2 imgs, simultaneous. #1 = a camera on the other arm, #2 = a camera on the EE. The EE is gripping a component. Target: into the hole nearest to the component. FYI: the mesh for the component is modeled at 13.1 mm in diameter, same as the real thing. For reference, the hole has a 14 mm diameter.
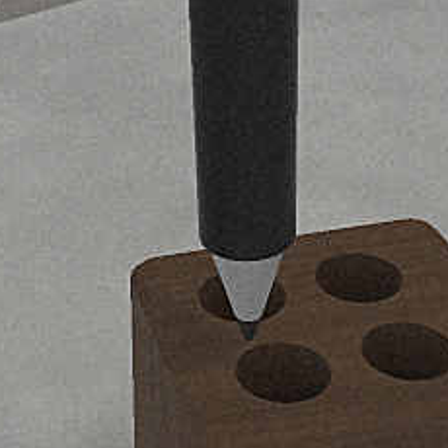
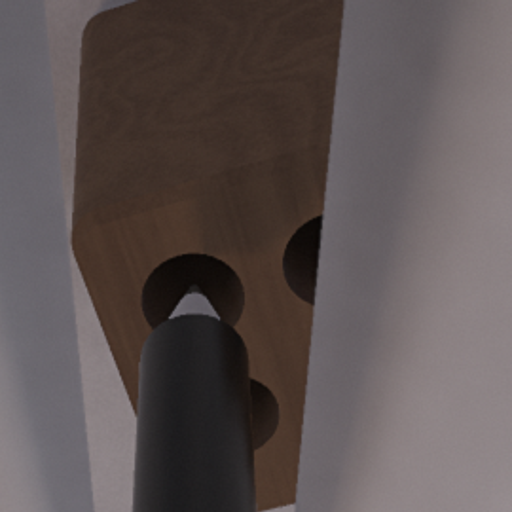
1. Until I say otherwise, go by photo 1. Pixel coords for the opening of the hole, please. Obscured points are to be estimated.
[282, 371]

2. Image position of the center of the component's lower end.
[248, 337]

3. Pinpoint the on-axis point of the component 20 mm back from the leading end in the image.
[246, 224]

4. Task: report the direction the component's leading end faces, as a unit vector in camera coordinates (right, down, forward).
[0.08, 0.80, 0.59]

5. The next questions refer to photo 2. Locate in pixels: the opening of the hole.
[193, 300]

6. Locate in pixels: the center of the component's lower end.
[194, 289]

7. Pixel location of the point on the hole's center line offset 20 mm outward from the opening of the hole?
[198, 383]

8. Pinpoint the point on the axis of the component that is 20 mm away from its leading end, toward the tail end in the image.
[194, 369]

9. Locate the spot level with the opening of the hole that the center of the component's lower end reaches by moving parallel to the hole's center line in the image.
[192, 265]

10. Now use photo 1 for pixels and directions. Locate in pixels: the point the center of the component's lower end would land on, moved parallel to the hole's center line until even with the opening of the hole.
[247, 371]

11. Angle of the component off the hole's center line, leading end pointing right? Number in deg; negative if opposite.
3

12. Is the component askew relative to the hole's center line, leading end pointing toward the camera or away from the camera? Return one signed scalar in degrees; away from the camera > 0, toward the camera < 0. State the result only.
2

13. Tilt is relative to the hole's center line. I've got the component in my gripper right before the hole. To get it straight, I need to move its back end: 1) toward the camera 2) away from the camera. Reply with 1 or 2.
2

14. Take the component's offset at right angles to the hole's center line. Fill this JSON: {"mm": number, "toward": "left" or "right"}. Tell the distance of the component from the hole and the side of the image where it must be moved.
{"mm": 5, "toward": "right"}

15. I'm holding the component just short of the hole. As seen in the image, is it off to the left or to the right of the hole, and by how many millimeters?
To the left, 5 mm
